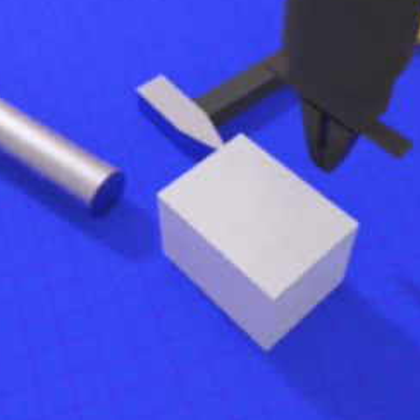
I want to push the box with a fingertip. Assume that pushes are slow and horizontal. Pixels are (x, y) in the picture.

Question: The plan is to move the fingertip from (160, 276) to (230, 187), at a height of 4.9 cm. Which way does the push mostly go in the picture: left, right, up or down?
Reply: up

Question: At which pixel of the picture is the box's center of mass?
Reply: (253, 239)

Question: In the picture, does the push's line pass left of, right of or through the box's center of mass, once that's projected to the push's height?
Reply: Left of it

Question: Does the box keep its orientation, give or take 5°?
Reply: No
